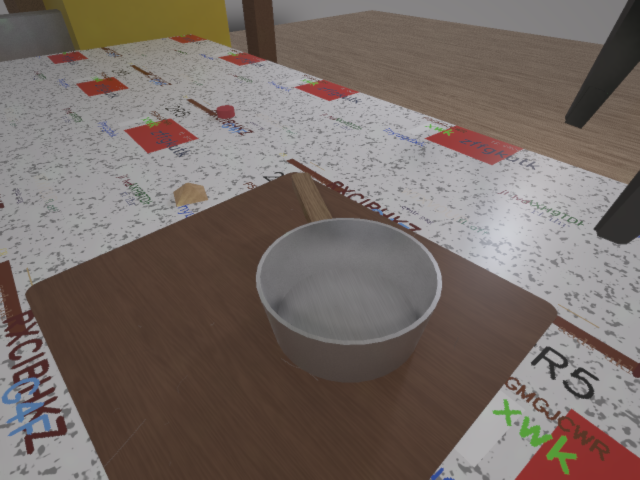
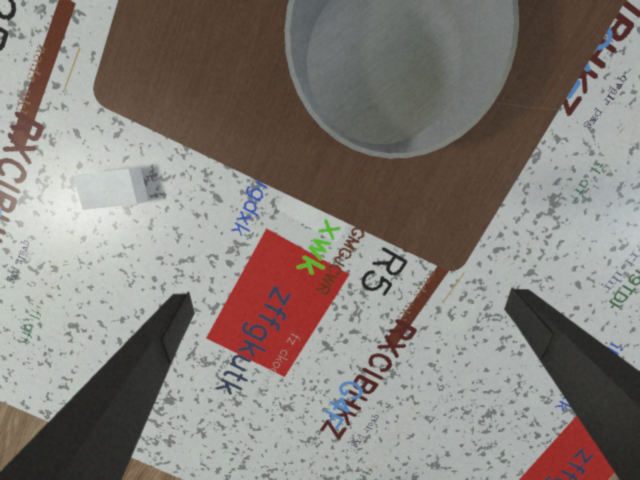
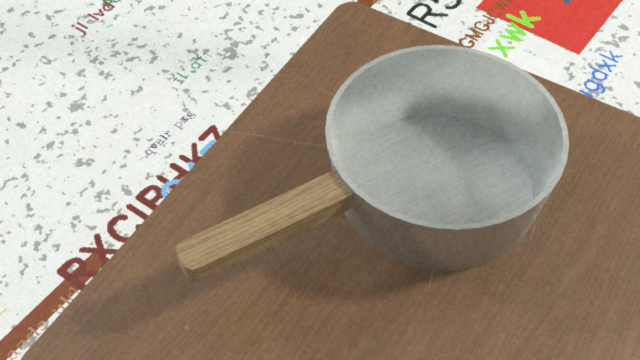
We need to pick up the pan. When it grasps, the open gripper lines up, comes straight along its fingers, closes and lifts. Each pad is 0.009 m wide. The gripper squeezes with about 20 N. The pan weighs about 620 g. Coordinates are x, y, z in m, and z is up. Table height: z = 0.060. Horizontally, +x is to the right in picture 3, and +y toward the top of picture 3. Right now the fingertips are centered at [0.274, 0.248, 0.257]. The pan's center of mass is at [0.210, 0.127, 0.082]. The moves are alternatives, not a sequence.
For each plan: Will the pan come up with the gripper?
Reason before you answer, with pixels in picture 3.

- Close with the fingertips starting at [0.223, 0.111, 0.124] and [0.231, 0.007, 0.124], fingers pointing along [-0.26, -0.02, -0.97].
Open fingertips: [460, 149] and [493, 295]
Their height above the table: 0.064 m
Way in: clear.
Between the pads: nothing. They close 0.003 m short of it.
Answer: No

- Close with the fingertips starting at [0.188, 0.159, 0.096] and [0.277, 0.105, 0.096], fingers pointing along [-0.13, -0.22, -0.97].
Open fingertips: [397, 120] and [542, 182]
Their height above the table: 0.036 m
Way in: a finger hits the pan at [562, 150].
Answer: No
